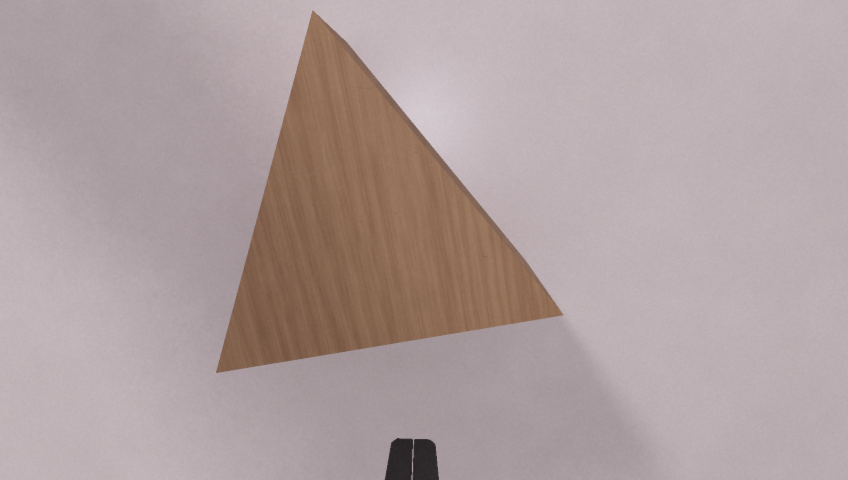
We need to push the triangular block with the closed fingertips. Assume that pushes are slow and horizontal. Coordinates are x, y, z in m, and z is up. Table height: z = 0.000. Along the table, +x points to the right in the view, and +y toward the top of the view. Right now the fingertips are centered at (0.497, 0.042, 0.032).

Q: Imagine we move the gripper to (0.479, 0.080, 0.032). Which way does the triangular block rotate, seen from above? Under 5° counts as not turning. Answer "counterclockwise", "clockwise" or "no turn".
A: clockwise
